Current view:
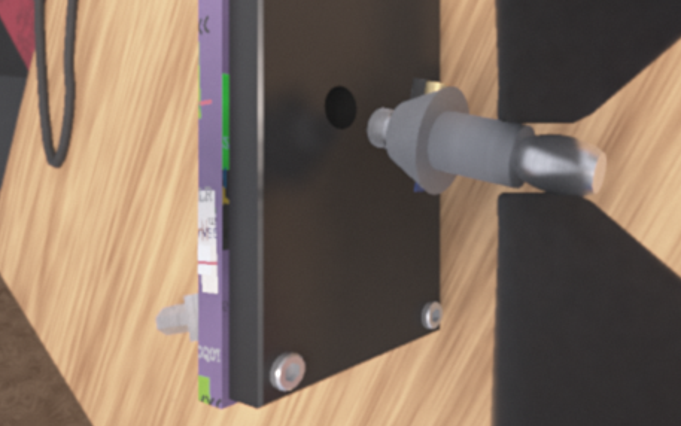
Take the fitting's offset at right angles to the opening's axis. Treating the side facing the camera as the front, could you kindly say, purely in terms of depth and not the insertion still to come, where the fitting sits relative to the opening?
Behind it

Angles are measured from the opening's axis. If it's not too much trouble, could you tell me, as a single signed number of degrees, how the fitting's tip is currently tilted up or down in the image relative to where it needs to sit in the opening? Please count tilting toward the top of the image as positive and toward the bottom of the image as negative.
+11°

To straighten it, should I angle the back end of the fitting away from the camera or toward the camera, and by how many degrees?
Toward the camera, 4 degrees

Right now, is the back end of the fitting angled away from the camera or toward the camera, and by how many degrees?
Away from the camera, 4 degrees

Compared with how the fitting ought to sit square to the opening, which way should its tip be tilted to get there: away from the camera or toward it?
Away from the camera

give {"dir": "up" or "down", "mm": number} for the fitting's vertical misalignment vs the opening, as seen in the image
{"dir": "down", "mm": 4.5}

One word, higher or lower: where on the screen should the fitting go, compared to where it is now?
higher
